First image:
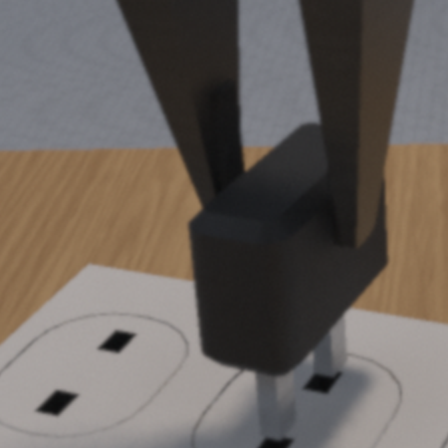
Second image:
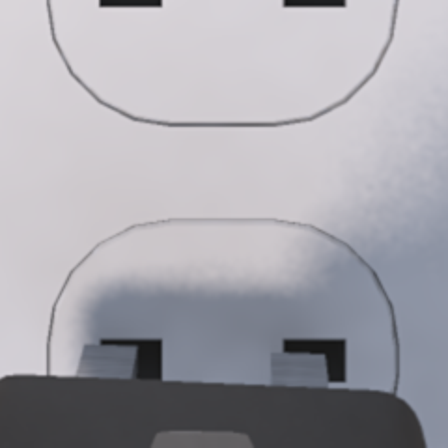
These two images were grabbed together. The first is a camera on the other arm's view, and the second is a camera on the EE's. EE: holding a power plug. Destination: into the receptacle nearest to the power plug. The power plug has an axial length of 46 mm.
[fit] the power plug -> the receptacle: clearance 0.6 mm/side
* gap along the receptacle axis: 1.9 mm
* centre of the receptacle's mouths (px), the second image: (222, 360)
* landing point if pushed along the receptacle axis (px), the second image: (203, 355)
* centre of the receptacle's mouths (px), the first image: (298, 413)
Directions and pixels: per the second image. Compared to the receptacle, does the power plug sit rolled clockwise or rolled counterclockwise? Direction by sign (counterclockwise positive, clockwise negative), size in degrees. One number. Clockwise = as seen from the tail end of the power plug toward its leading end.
-1.1
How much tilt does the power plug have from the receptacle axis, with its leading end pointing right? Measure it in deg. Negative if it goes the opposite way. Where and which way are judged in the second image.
2.5
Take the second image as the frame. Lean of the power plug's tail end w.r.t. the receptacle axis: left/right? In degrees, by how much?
left, 2.5°
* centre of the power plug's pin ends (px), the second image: (203, 364)
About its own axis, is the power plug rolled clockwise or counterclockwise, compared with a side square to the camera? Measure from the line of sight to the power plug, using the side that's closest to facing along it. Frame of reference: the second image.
counterclockwise
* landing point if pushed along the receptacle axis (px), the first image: (306, 407)
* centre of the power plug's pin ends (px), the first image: (305, 398)
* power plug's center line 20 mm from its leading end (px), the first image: (299, 302)
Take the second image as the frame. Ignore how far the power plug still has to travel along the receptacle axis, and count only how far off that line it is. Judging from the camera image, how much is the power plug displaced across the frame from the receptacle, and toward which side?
2.3 mm toward the left
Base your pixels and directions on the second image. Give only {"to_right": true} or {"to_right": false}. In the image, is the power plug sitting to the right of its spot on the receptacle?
{"to_right": false}
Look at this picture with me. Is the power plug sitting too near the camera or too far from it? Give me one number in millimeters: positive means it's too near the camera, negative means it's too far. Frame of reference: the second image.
+0.6 mm
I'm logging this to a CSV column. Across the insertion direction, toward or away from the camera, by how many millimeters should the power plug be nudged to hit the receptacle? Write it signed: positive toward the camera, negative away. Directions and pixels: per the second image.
-0.6
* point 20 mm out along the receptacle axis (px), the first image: (289, 320)
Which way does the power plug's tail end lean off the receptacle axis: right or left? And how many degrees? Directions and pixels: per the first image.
right, 1.2°
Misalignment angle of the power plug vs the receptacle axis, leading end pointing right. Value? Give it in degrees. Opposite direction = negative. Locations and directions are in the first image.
-1.2
